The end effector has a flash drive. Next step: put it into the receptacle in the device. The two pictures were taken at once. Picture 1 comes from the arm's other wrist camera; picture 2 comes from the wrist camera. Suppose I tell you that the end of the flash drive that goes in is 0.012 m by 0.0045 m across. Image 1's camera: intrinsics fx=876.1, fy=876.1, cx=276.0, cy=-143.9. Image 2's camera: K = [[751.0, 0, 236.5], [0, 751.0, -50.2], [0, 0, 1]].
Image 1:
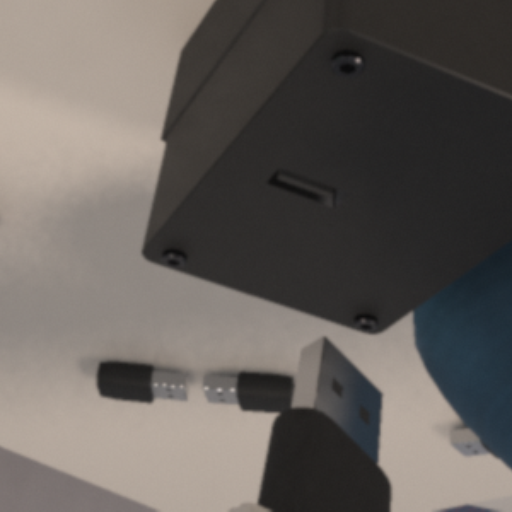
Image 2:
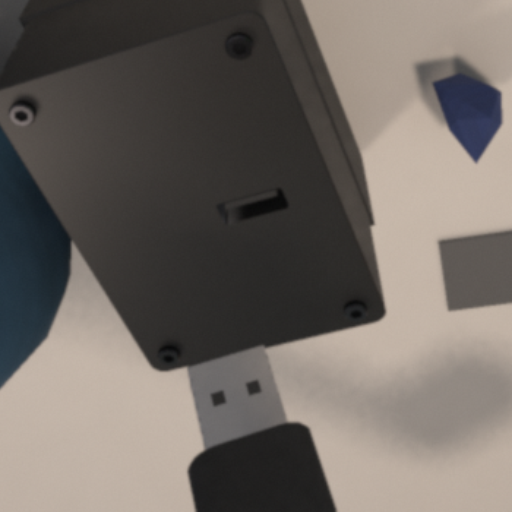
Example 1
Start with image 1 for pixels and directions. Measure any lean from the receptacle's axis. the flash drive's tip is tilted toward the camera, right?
no

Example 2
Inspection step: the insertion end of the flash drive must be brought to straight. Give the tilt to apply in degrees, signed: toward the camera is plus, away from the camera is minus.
19°

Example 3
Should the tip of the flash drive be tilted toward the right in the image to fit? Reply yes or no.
no

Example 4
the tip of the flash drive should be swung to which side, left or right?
left

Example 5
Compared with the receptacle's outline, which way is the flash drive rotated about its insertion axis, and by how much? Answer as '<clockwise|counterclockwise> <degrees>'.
clockwise 18

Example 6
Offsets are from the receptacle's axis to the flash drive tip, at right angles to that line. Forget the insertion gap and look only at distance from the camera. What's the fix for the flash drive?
Move it away from the camera.

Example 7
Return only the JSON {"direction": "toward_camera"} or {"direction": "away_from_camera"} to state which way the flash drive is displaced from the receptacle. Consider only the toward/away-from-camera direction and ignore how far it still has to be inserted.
{"direction": "toward_camera"}

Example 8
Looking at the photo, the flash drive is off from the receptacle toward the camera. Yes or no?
Yes

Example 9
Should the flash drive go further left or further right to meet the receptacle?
left

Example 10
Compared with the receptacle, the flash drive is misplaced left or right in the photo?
Right
